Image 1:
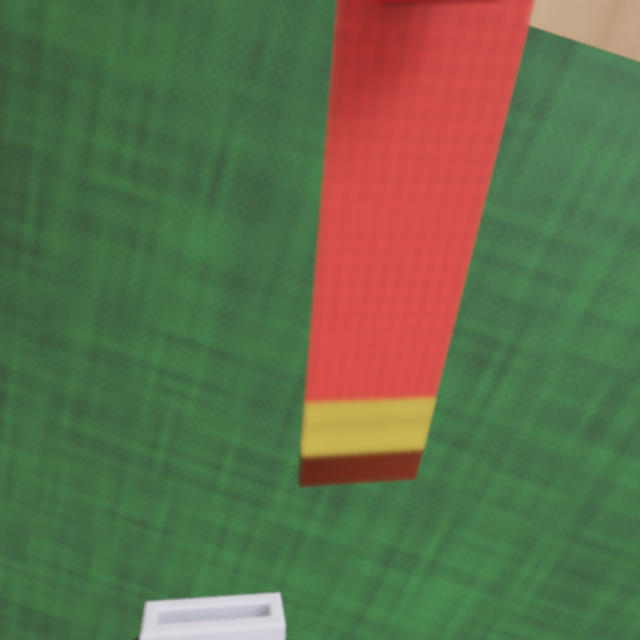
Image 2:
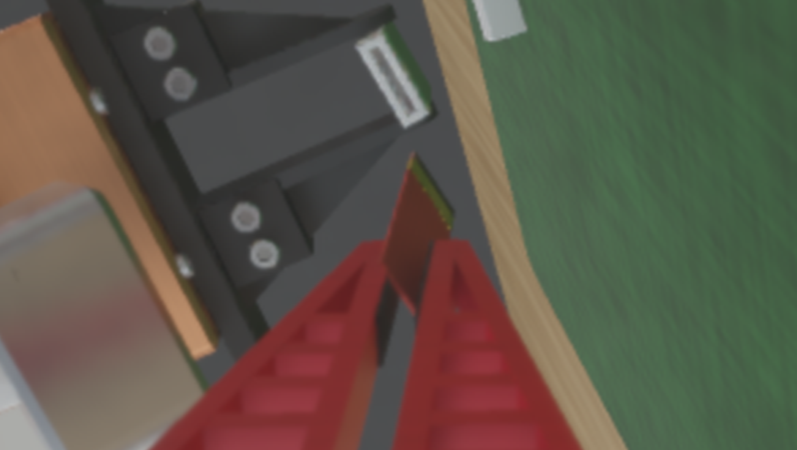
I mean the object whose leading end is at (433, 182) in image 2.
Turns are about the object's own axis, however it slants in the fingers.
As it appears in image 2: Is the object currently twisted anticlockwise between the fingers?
Yes

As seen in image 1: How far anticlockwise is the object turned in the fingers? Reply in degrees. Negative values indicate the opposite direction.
30

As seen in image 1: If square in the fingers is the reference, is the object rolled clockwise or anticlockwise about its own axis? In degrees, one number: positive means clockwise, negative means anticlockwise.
-30

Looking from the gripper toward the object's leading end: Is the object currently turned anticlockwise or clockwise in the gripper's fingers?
Anticlockwise
